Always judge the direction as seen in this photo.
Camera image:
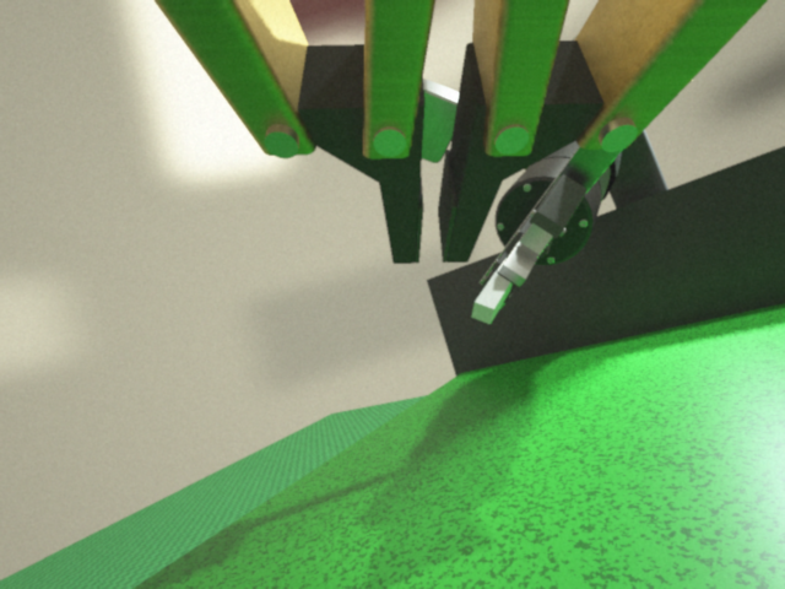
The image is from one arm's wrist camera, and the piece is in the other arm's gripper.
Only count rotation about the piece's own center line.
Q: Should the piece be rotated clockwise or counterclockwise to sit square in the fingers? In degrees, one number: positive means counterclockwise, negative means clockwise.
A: -20
